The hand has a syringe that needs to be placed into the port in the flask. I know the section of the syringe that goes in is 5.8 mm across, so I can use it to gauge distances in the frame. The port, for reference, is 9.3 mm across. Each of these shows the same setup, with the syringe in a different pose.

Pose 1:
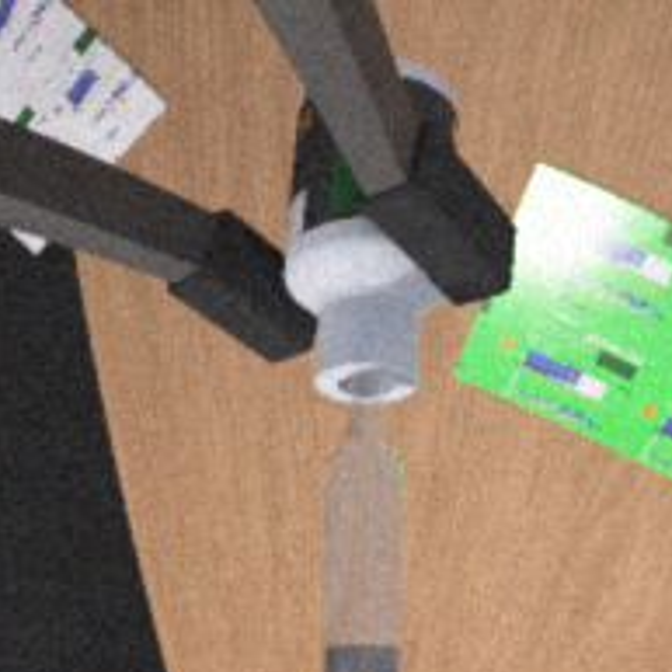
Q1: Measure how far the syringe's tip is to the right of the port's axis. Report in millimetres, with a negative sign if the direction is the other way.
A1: 0.0
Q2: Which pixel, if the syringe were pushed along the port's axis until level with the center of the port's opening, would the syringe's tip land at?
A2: [366, 374]

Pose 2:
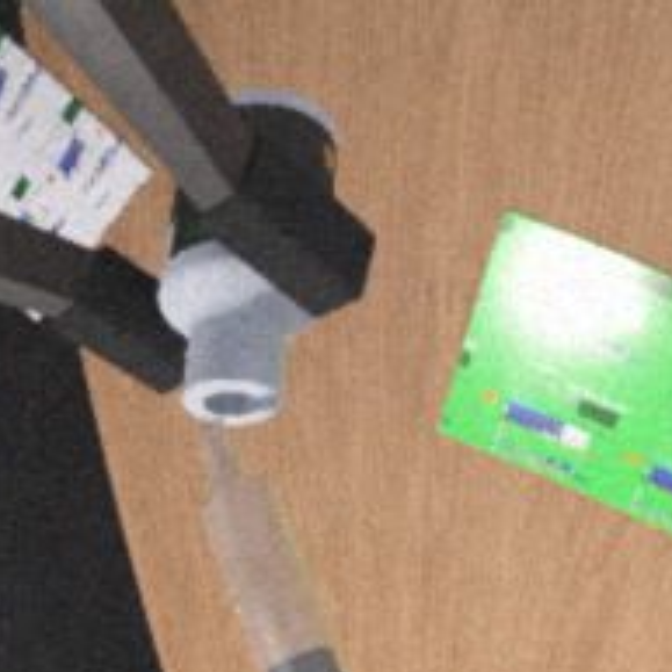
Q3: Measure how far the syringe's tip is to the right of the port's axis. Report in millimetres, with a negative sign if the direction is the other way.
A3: -3.4
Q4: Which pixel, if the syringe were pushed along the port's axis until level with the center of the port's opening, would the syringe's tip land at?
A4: [210, 408]

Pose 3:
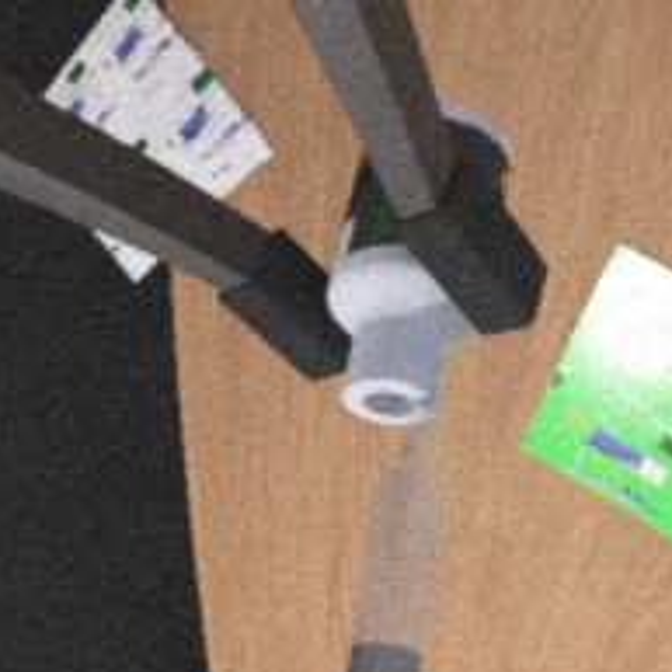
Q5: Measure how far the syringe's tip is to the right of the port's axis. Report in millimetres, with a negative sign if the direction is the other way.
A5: 6.0
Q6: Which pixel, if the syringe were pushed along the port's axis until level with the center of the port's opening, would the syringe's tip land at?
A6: [427, 402]

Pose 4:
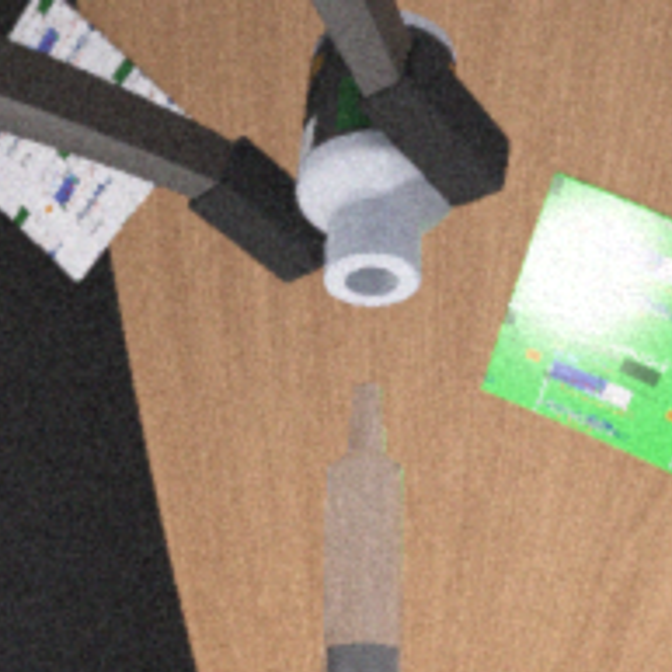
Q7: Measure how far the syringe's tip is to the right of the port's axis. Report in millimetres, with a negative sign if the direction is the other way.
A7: 0.0
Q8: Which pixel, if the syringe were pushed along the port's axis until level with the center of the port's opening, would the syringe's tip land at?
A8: [372, 282]
